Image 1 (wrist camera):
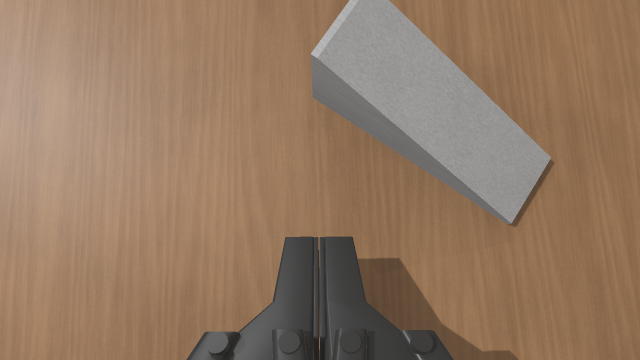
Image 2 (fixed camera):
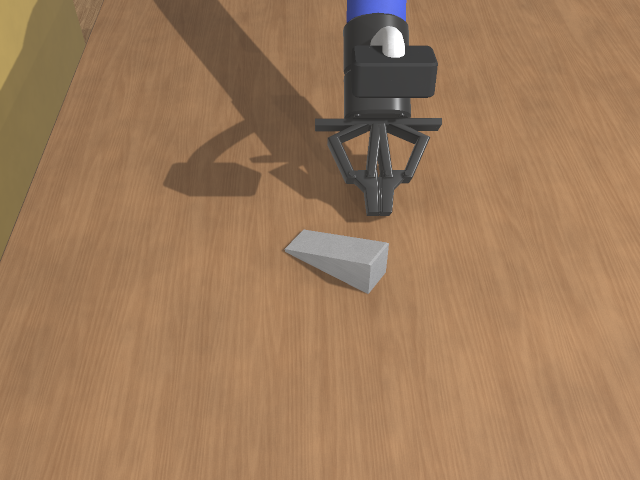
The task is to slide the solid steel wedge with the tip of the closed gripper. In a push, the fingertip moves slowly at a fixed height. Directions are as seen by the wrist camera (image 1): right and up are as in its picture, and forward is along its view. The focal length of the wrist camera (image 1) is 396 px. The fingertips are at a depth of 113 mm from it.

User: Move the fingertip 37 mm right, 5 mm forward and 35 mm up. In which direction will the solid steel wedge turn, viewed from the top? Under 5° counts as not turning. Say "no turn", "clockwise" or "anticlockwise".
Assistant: anticlockwise

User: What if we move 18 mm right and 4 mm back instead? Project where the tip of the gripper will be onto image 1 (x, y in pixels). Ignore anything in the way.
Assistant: [385, 260]
